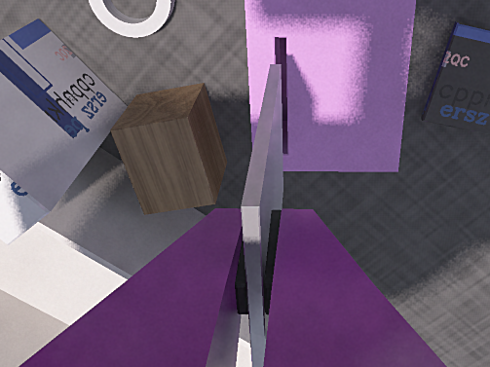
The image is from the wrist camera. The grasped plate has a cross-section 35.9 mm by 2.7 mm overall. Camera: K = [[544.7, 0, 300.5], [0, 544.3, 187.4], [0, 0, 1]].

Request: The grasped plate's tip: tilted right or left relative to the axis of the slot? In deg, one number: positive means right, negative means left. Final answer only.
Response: 0.0

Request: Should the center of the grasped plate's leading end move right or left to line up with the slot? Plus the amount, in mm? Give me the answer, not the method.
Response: Right, 0.1 mm
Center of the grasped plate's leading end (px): [277, 130]
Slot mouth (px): [281, 99]
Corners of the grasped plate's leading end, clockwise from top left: [270, 63], [281, 63], [283, 188], [273, 188]
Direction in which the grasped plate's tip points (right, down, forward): [0.02, -0.52, 0.86]
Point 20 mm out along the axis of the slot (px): [277, 127]
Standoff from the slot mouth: 21.3 mm
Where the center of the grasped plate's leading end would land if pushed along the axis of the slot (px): [281, 99]
